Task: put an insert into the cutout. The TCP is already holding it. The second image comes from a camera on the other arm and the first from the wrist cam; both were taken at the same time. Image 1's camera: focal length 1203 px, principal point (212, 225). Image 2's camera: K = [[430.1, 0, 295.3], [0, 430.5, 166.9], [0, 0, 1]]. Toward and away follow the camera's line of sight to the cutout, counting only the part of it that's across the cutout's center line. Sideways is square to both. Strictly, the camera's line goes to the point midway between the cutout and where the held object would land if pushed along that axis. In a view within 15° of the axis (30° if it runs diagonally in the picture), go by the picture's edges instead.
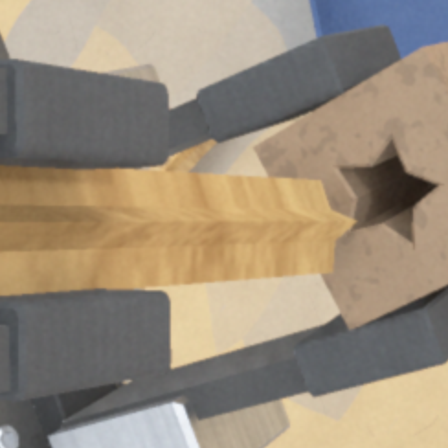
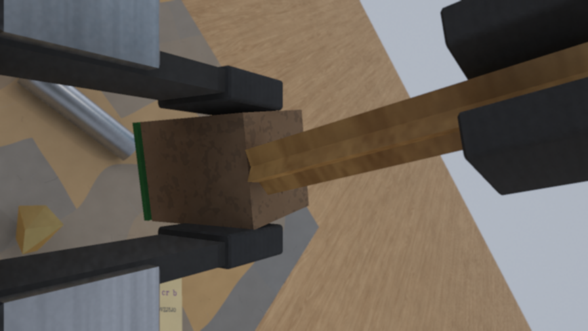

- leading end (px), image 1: (314, 228)
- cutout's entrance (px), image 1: (384, 194)
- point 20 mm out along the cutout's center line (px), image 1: (332, 221)
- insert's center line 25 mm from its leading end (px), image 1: (219, 229)
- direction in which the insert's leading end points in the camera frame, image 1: [0.55, 0.00, 0.84]
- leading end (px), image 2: (259, 169)
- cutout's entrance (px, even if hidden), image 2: (279, 164)
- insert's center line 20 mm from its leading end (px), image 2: (326, 150)
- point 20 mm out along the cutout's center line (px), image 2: (345, 163)
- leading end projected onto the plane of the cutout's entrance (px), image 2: (255, 169)
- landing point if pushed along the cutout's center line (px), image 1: (318, 226)
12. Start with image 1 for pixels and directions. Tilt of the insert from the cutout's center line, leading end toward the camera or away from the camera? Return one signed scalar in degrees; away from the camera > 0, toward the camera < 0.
-1
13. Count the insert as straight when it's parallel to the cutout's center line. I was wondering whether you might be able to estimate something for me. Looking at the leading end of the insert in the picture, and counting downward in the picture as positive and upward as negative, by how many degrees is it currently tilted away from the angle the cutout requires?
+12°
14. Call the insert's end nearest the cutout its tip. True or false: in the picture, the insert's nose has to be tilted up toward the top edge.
True
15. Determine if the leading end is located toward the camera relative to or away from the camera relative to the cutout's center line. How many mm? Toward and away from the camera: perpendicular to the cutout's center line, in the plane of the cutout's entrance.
away, 11.3 mm
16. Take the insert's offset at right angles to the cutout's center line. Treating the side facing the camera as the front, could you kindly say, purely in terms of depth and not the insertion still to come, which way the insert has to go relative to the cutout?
Toward the front
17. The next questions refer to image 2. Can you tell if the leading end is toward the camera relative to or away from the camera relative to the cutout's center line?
toward
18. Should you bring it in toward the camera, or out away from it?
Out away from it
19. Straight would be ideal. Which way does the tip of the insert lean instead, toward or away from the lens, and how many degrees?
Away from the lens, 2°
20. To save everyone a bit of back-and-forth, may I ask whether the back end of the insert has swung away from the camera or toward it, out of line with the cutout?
Toward
